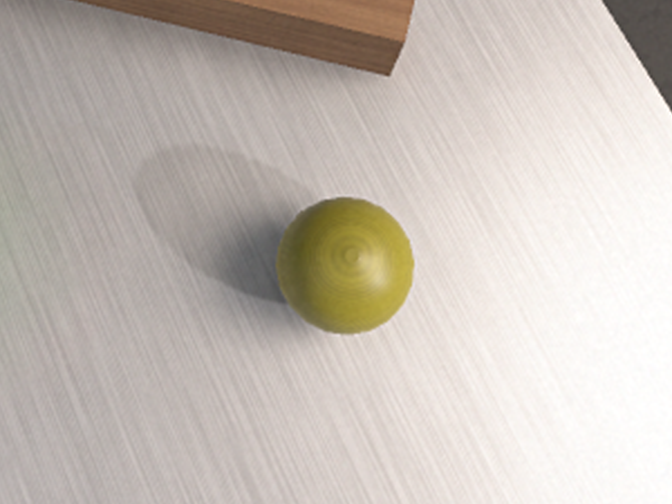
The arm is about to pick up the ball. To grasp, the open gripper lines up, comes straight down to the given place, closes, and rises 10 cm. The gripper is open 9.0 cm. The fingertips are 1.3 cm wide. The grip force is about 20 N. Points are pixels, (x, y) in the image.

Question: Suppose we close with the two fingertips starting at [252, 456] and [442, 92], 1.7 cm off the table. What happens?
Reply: It's held firmly, and lifts cleanly.
